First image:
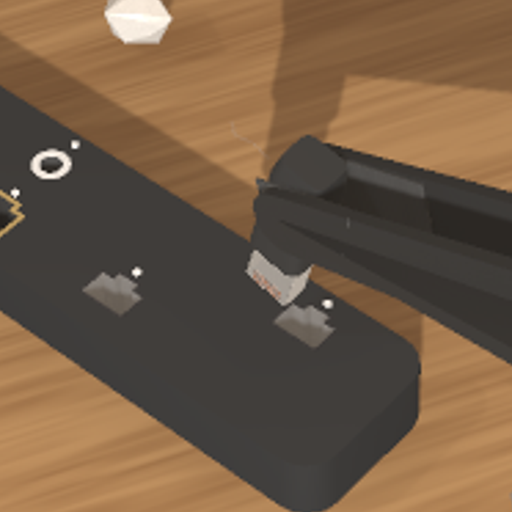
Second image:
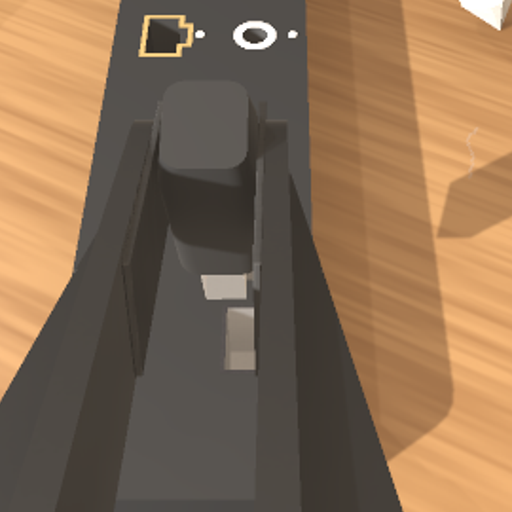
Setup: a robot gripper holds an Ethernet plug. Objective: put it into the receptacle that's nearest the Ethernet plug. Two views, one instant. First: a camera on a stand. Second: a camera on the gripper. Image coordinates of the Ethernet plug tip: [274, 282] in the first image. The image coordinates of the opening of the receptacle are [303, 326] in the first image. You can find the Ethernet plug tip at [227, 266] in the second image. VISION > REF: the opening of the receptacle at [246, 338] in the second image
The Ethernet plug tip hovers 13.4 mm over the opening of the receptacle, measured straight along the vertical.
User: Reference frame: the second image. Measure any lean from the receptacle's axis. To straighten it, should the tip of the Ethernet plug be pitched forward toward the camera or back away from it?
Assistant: The tip should be pitched forward toward the camera.

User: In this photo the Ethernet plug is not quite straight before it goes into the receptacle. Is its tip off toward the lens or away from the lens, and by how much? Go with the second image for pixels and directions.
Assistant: Away from the lens, 15°

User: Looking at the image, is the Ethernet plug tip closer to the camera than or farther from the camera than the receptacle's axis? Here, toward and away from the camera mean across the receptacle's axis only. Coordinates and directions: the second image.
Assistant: farther

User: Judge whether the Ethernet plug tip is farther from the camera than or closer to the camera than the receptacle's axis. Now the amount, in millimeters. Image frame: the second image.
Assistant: farther, 5.9 mm

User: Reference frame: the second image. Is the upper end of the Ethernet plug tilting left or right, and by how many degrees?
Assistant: Left, 2 degrees

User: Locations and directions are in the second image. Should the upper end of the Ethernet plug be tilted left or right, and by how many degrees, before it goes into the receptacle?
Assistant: Right, 2 degrees

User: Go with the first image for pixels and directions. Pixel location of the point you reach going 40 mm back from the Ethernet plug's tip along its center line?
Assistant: [307, 184]

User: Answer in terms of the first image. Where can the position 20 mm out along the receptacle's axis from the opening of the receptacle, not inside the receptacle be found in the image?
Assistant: [302, 266]

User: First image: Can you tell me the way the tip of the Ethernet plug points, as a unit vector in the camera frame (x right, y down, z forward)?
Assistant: [-0.09, 0.63, 0.77]

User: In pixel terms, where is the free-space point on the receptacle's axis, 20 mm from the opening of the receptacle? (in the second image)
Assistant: [243, 271]

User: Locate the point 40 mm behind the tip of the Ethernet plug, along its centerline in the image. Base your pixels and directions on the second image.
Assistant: [209, 155]

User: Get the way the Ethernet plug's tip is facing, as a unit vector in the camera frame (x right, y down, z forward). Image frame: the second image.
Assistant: [0.01, 0.44, 0.90]

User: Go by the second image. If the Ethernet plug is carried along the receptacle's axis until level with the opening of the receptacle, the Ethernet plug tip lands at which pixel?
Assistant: [230, 310]

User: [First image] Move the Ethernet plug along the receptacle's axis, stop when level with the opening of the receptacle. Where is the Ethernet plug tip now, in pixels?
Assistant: [275, 321]

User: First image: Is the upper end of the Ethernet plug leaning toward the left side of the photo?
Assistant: No

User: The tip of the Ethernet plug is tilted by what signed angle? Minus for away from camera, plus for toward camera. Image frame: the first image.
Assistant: -10°

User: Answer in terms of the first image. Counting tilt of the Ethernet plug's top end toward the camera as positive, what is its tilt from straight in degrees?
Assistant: 10°
